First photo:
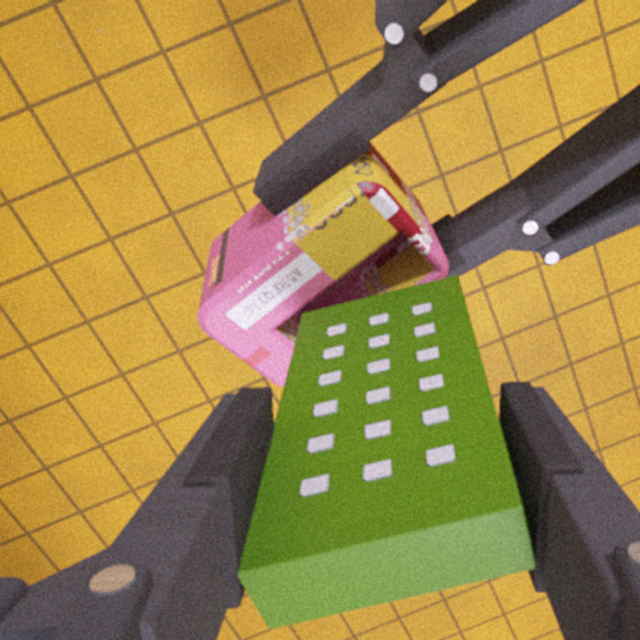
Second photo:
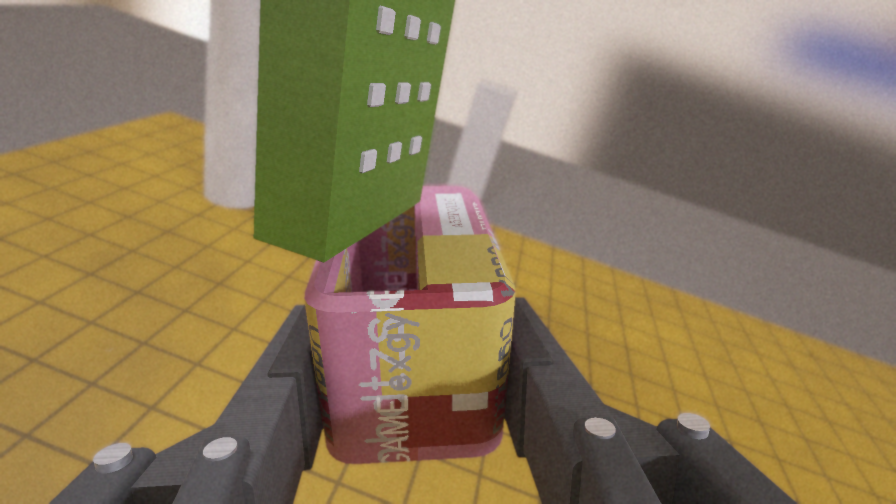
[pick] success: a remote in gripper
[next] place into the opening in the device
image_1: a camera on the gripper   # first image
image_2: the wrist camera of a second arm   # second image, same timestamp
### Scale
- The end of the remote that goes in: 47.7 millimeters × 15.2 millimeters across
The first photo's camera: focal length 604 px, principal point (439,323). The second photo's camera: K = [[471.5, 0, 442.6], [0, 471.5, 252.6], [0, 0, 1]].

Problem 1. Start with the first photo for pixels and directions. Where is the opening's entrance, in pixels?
(355,301)
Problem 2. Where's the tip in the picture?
(386,315)
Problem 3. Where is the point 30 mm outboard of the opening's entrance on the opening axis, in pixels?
(366,361)
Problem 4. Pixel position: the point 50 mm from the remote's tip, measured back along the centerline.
(388,415)
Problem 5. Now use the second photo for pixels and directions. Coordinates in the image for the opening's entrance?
(381,236)
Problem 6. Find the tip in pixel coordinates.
(351,217)
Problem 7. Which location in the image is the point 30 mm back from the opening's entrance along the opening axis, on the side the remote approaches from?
(374,111)
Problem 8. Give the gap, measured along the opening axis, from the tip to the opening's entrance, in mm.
7.7 mm
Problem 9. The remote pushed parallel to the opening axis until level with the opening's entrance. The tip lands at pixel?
(354,247)
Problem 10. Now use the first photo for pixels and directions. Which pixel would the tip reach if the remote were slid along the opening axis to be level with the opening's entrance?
(383,302)
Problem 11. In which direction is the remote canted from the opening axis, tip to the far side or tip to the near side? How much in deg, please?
far side, 8°
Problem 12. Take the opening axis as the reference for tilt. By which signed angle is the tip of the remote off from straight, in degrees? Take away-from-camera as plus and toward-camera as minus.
+8°
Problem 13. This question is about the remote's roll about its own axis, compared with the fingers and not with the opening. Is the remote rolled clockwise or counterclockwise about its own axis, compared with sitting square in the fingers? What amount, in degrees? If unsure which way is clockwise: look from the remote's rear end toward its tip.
counterclockwise, 15°
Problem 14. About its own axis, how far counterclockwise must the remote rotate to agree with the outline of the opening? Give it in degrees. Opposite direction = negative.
23
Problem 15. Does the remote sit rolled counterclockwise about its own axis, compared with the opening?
no
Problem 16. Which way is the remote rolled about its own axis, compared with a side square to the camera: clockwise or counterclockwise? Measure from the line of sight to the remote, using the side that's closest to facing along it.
counterclockwise
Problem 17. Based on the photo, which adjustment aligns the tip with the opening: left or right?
left
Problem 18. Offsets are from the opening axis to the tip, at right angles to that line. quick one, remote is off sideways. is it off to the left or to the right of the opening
to the right
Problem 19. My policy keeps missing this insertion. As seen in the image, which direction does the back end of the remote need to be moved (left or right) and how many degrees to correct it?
Right, 7 degrees
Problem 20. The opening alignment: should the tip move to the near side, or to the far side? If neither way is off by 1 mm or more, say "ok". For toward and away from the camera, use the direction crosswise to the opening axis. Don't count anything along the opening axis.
near side
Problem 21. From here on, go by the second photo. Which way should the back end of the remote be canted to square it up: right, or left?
It should be canted left.
